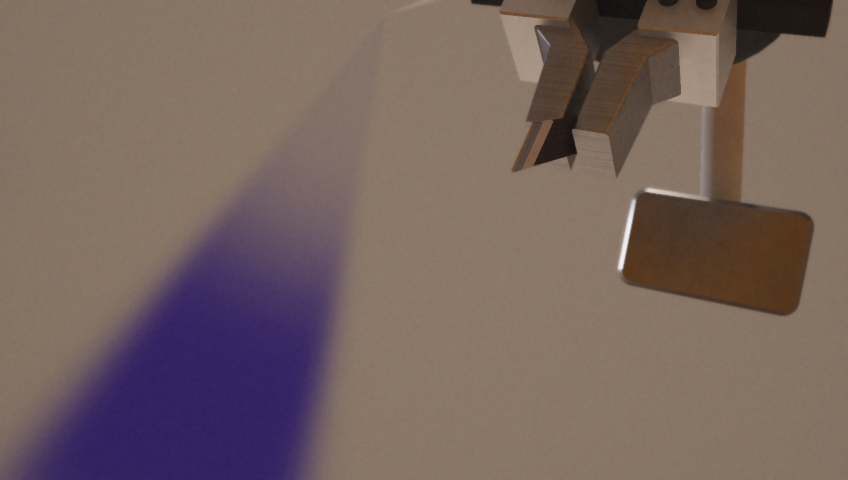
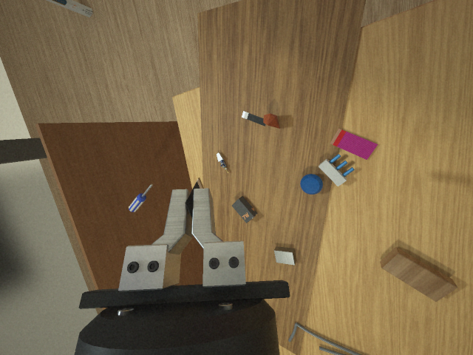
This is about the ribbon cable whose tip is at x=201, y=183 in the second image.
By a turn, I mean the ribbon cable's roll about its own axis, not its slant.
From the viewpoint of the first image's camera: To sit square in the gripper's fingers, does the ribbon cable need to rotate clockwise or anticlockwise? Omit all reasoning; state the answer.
Anticlockwise
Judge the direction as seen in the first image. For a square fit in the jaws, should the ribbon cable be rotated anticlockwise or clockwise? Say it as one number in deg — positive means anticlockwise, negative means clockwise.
17
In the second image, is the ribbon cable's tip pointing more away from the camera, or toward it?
Away
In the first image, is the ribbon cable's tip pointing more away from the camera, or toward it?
Toward
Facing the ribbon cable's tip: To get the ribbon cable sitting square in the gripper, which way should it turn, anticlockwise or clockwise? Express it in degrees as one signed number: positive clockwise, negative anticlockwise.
-17
